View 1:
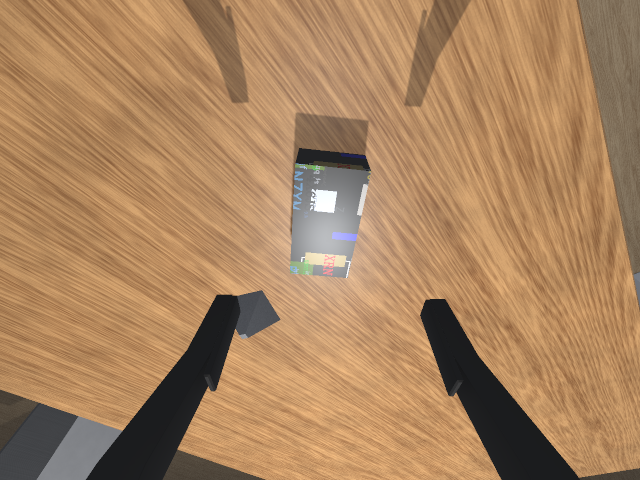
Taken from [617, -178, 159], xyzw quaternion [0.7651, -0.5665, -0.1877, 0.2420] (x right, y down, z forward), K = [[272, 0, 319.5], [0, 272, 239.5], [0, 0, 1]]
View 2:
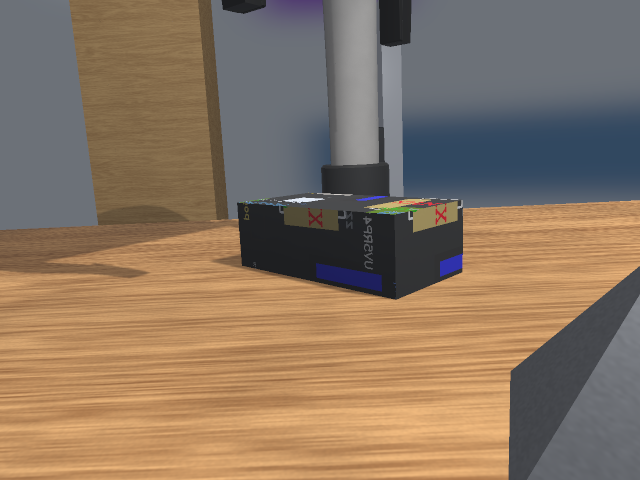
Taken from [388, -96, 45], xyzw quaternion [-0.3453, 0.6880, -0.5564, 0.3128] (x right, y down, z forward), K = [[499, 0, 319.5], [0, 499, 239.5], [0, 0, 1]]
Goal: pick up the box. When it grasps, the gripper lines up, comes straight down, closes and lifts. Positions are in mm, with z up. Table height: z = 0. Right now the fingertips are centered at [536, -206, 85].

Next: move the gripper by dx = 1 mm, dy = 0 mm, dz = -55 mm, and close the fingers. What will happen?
The fingers miss it, and close on air.
